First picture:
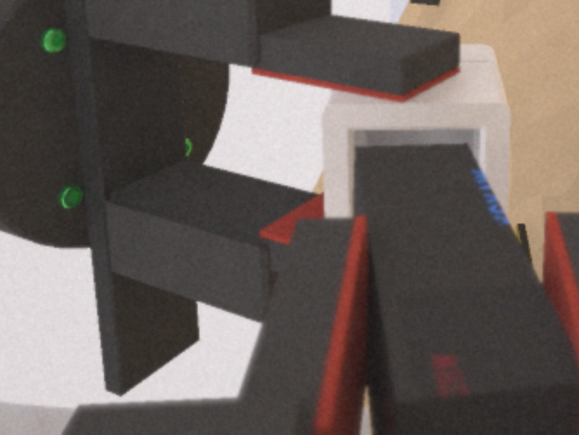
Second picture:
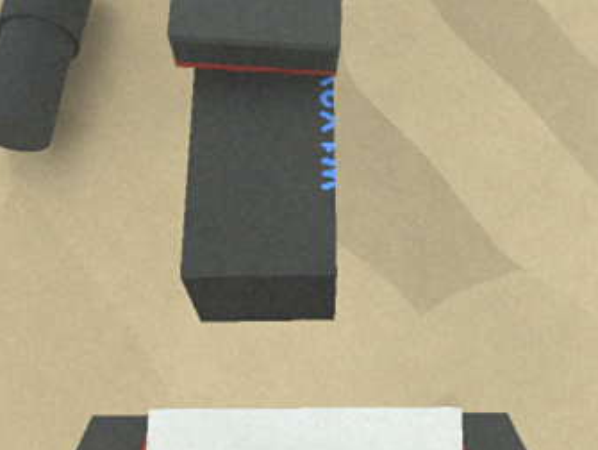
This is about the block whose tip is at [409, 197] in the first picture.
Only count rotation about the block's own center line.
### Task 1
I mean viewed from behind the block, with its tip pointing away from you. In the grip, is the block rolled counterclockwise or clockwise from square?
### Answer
clockwise

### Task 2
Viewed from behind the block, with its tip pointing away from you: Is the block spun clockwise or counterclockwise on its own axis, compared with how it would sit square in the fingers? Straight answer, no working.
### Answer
clockwise
